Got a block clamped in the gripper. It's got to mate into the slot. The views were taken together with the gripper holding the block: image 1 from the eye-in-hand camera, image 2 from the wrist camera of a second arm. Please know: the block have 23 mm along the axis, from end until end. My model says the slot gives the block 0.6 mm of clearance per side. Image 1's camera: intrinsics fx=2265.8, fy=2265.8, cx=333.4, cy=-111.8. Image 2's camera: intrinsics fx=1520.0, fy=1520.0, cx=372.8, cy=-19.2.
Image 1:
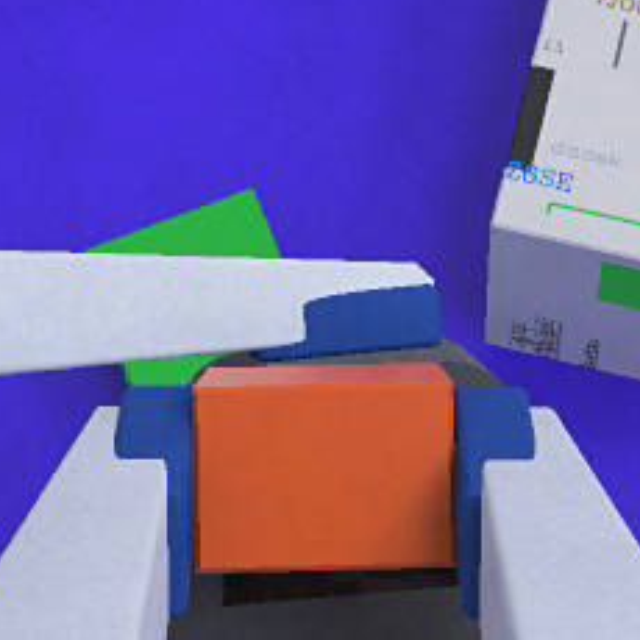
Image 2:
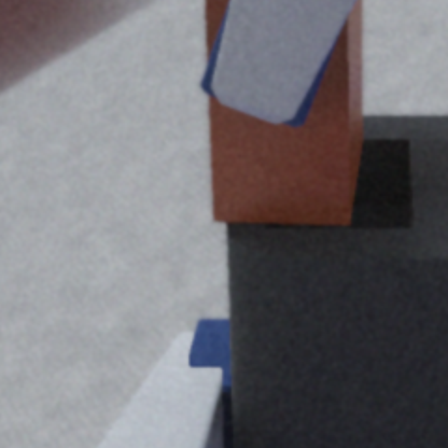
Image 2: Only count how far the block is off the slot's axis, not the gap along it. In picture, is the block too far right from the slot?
No

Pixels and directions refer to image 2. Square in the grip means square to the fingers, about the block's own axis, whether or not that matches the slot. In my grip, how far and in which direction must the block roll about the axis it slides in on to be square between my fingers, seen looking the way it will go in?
2° clockwise

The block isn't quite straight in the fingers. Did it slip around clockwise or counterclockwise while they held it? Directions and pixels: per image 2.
It slipped around counterclockwise, 2 degrees.

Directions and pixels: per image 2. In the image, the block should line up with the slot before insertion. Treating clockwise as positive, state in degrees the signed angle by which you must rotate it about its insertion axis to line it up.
-3°
